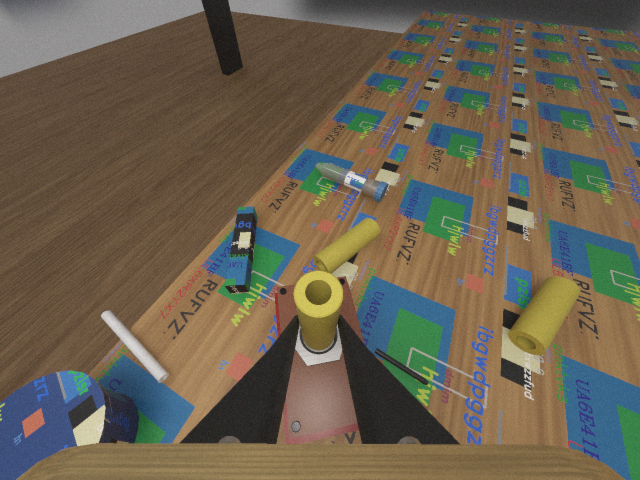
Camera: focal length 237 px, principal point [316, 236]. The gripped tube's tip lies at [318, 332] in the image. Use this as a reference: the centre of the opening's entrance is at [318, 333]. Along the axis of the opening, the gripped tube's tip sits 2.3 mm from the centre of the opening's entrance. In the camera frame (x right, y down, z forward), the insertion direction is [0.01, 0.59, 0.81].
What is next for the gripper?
It's lined up and straight, so guide it straight in.

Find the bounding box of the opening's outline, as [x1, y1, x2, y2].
[301, 316, 335, 351]

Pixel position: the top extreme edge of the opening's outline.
[318, 316]

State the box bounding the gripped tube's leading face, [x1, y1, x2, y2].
[302, 316, 334, 350]

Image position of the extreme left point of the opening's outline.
[301, 333]

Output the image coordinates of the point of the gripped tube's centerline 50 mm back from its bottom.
[318, 312]

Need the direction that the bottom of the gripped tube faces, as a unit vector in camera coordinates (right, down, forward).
[0.01, 0.59, 0.81]

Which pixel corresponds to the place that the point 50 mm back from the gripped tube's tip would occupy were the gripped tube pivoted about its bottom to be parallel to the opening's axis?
[318, 312]

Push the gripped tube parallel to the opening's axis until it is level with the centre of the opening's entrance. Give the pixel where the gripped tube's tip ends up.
[318, 333]

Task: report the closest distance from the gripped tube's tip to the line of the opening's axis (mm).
0.0 mm
